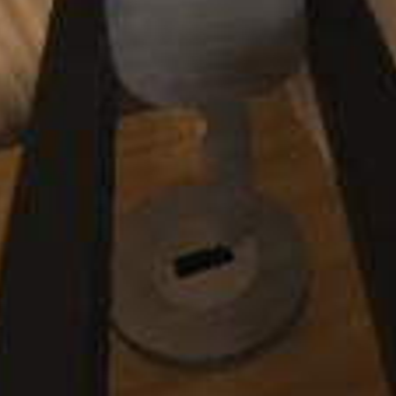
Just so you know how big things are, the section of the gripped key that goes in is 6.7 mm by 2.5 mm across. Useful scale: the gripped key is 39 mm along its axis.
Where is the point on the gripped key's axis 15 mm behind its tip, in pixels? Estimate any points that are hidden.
(218, 123)
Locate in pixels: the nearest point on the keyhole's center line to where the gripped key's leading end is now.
(197, 207)
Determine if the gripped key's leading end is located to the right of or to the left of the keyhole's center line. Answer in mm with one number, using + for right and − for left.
3.3
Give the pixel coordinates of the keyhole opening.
(203, 260)
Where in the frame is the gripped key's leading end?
(230, 238)
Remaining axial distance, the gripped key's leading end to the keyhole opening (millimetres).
7.5 mm
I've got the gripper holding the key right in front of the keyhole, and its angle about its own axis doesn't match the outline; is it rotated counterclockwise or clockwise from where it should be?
It's rotated 14° clockwise from where it should be.
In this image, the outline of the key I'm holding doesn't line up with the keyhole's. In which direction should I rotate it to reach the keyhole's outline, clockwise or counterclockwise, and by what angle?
Counterclockwise, 14°.
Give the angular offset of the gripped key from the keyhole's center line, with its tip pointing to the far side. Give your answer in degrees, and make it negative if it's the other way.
0
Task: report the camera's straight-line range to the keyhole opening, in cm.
14.1 cm
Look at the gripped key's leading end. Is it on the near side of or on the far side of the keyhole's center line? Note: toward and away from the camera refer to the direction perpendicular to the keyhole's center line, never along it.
near side
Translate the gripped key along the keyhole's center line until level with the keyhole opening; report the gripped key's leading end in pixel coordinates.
(236, 293)
